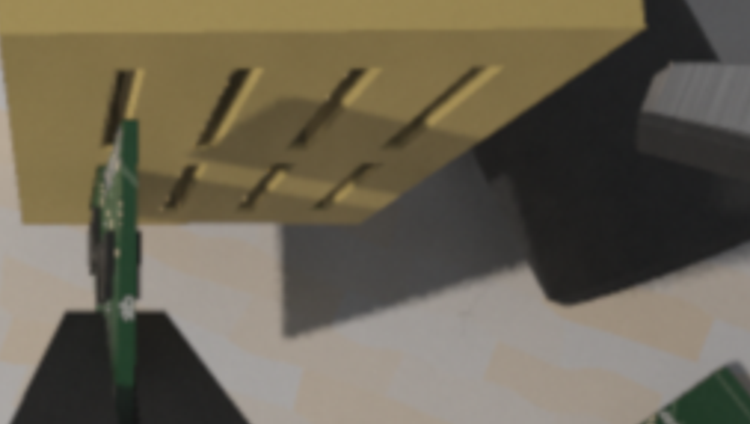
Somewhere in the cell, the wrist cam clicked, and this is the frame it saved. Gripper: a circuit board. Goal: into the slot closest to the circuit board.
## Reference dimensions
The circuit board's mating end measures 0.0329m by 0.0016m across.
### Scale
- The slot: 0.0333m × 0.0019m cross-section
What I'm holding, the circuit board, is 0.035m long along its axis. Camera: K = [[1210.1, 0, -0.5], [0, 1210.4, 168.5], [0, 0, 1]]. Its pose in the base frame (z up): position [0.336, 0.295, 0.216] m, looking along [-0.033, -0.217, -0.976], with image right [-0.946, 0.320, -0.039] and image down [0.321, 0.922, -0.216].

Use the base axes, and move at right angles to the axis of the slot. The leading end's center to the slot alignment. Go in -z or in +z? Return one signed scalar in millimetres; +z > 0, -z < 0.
-3.4

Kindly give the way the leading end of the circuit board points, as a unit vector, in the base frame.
[-0.36, -0.93, 0.07]

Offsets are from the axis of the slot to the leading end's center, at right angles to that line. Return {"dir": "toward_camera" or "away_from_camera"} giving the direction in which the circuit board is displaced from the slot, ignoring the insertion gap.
{"dir": "toward_camera"}

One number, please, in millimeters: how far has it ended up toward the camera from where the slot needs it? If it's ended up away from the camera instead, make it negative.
+3.4 mm

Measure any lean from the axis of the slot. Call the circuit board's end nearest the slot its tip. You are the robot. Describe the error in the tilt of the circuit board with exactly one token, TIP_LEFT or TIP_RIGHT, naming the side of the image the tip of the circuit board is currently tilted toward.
TIP_RIGHT

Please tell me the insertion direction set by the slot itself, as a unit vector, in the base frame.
[-0.32, -0.95, 0.00]

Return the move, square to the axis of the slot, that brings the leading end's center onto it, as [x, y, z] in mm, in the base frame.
[-0.1, 0.0, -3.4]

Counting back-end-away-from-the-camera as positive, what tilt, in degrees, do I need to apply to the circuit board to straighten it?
-4 degrees

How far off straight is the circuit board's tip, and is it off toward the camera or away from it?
4°, toward the camera
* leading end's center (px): (120, 146)
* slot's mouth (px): (118, 115)
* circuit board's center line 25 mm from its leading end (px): (114, 380)
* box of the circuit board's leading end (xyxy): [105, 117, 139, 169]
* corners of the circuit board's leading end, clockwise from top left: (122, 117), (139, 118), (118, 169), (105, 169)
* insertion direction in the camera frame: [0.00, -0.98, 0.22]
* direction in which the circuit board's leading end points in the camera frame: [0.04, -0.99, 0.15]
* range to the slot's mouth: 13.6 cm
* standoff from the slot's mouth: 4.5 mm
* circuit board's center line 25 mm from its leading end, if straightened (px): (124, 380)
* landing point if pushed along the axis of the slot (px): (119, 107)
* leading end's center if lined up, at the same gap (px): (119, 154)
